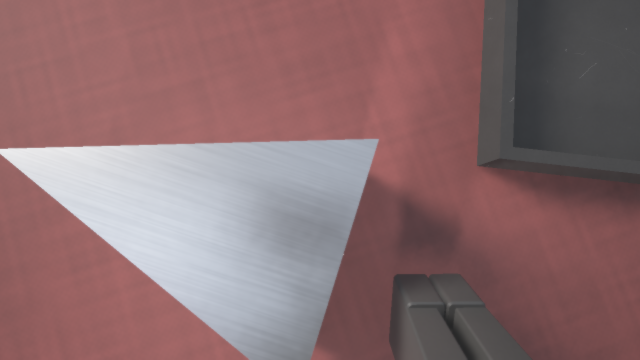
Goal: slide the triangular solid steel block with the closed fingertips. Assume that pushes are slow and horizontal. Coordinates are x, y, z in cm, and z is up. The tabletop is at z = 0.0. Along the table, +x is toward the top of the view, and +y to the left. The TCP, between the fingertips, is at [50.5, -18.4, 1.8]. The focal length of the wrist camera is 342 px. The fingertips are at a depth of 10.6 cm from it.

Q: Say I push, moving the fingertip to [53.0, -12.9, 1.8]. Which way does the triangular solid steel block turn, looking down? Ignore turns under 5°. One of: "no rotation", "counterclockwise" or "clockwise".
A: no rotation

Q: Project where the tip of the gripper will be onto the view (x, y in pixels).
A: [249, 229]

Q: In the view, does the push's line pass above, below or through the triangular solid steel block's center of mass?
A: Through it

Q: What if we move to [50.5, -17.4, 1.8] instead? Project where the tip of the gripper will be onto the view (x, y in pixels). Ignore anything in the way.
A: [392, 309]
